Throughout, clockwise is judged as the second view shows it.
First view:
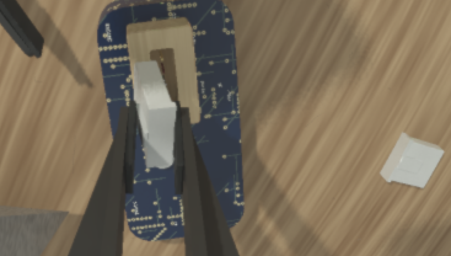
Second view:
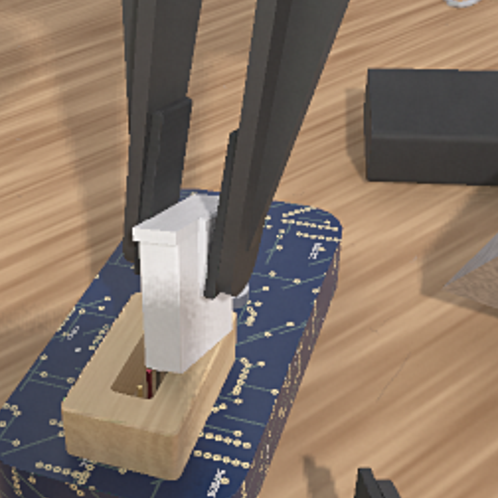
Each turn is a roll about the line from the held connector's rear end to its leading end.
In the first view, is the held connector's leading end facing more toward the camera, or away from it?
away
